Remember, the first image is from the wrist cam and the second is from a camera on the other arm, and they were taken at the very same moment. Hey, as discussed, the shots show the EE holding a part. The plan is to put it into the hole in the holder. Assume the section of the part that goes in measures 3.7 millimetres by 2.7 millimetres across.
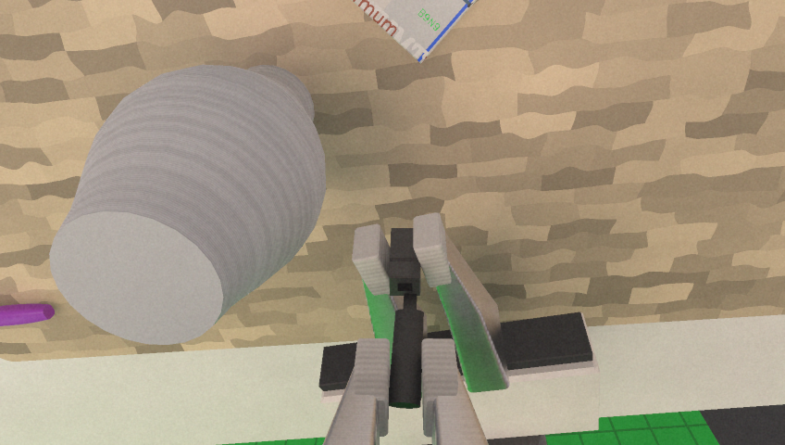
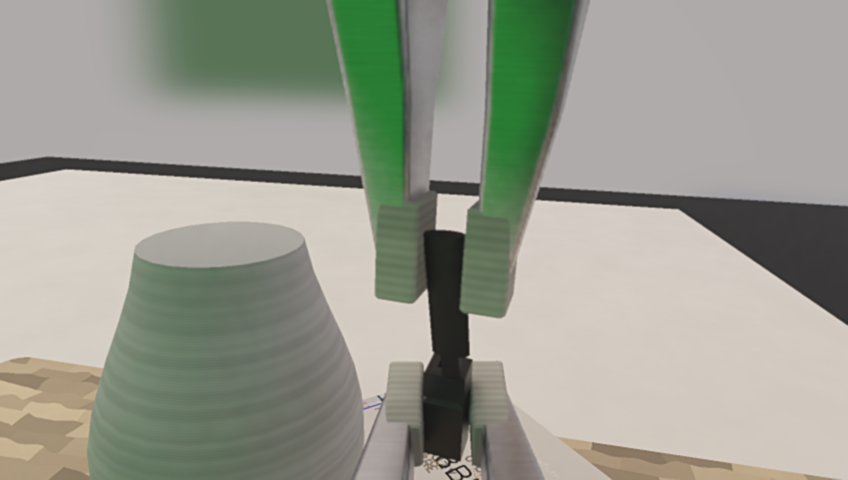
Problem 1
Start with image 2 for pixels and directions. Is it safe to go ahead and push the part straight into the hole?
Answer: No. Swing the part's back end 4° to the right and 5° further from the camera, pivoting on its leading end. Move the part 1 mm to the left and 4 mm further from the camera. Then guide it straight in.
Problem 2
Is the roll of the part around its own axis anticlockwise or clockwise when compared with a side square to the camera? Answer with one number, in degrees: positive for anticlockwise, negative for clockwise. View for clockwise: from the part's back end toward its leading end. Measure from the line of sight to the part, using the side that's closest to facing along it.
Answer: -16
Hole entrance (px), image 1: x=405, y=287
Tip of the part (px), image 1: x=410, y=296
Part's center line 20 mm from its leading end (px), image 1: x=406, y=358
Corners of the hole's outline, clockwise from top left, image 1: x=397, y=283, x=412, y=283, x=412, y=291, x=397, y=291
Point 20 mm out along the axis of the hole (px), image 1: x=404, y=343
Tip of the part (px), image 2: x=452, y=373
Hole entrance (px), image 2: x=448, y=364
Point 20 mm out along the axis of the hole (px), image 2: x=451, y=281
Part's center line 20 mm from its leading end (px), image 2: x=447, y=292
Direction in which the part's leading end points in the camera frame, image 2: [0.07, 0.89, 0.45]
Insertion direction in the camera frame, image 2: [-0.01, 0.93, 0.37]
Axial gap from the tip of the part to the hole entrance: 0 mm
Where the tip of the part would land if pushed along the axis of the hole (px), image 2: x=452, y=374
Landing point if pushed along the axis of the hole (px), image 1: x=410, y=295
